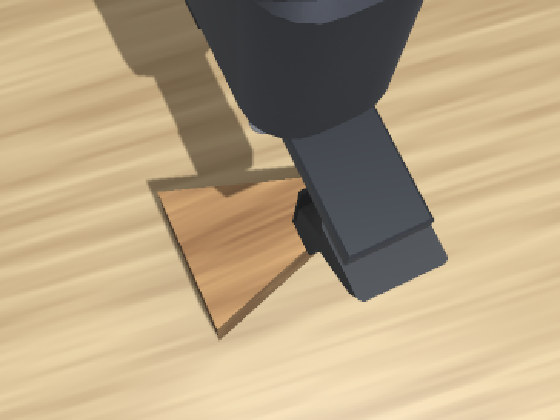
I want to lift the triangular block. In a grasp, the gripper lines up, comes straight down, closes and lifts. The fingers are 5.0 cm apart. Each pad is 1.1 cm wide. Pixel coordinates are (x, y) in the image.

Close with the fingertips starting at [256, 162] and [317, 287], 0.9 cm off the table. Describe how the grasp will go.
It's held firmly, and lifts cleanly.
